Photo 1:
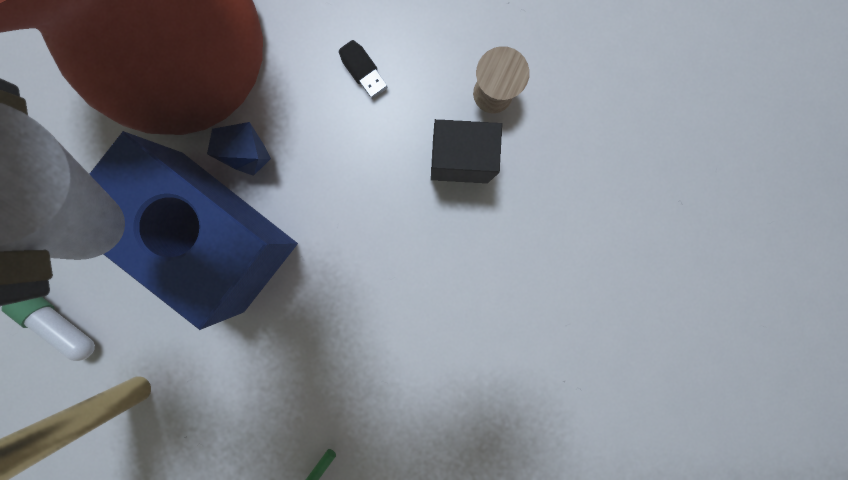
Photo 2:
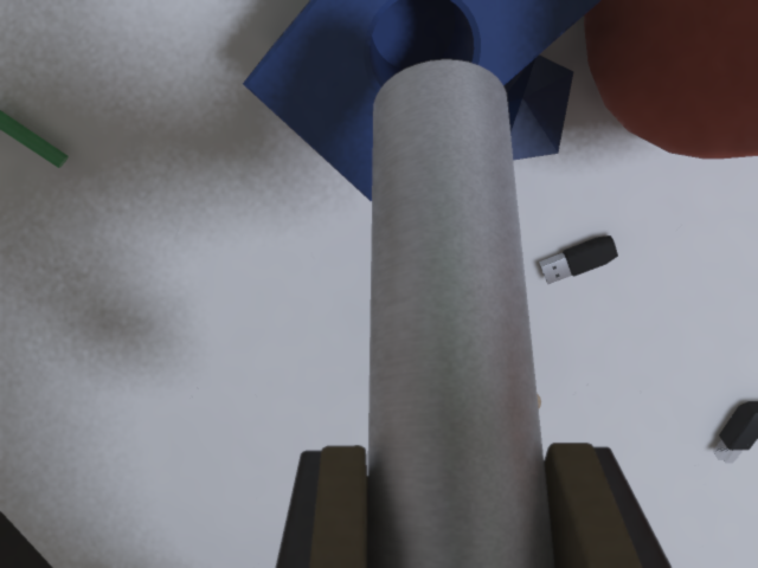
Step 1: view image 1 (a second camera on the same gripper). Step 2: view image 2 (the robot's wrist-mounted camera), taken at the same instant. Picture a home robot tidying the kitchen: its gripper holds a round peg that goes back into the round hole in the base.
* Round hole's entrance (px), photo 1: [167, 227]
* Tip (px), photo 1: [78, 223]
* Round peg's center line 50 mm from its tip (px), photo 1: [36, 203]
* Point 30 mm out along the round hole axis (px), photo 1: [118, 224]
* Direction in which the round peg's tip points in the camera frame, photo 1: [-0.53, 0.06, 0.84]
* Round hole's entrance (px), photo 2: [422, 54]
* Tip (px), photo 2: [439, 110]
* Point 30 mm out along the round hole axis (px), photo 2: [431, 84]
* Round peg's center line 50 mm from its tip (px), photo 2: [449, 357]
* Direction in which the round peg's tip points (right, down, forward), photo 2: [0.01, -0.94, 0.35]
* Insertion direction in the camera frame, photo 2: [0.00, -0.61, 0.80]
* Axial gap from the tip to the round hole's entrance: 48 mm
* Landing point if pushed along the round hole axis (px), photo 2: [421, 54]
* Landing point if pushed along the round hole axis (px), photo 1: [167, 227]

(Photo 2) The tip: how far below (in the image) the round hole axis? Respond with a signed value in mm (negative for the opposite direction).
0

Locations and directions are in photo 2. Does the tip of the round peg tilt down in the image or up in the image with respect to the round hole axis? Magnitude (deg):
Up, 32°

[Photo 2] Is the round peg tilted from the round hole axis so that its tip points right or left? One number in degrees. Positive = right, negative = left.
1
